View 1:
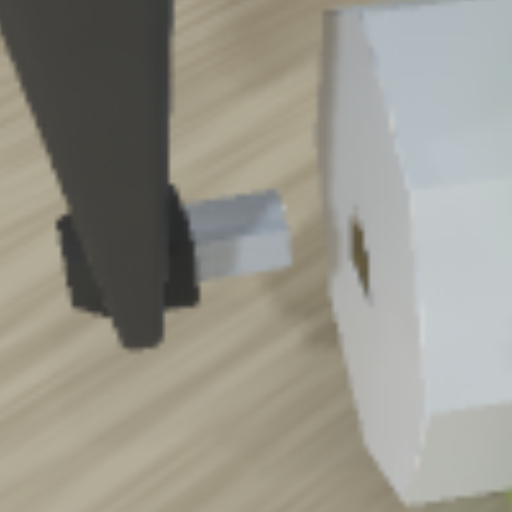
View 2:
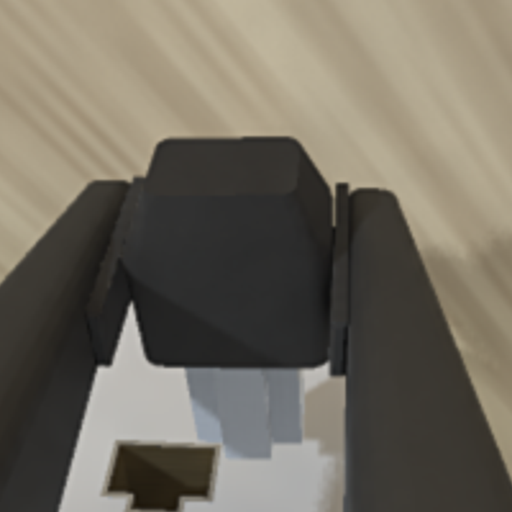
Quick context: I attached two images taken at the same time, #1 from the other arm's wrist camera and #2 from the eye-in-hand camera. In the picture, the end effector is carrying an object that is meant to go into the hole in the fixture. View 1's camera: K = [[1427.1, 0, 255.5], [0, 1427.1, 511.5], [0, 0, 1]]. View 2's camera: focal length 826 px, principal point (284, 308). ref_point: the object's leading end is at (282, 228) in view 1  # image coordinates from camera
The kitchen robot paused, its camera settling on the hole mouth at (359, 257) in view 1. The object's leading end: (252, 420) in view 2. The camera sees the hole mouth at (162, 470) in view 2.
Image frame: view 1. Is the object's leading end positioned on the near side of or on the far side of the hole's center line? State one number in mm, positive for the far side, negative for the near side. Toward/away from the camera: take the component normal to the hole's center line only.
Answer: 9.7
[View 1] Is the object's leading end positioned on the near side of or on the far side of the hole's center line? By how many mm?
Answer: far side, 9.7 mm
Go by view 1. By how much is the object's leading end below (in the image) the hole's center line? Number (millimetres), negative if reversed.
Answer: -6.0
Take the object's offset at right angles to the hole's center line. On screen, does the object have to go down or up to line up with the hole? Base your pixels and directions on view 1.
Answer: Down
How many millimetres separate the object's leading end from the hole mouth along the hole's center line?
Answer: 9.8 mm
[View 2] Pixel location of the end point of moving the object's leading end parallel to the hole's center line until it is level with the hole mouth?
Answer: (255, 472)
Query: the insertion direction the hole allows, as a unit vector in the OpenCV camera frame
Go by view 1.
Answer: [0.98, -0.16, 0.08]
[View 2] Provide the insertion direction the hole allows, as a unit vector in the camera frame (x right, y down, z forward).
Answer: [0.01, 0.73, 0.68]
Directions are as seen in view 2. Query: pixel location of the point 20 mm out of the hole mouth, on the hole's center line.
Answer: (142, 356)
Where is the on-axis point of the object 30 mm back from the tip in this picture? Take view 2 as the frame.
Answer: (228, 205)
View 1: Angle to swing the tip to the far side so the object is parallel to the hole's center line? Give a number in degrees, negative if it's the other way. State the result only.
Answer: -2
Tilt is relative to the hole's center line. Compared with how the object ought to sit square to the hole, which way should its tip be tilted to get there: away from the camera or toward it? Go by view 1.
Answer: Toward it
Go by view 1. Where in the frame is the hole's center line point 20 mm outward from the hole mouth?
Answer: (228, 276)
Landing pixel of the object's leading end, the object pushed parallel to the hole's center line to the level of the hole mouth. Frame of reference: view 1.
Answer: (344, 219)
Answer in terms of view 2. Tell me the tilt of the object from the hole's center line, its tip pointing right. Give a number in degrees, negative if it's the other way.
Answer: 2
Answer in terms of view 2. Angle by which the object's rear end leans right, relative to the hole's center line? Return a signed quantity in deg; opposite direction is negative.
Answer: -2
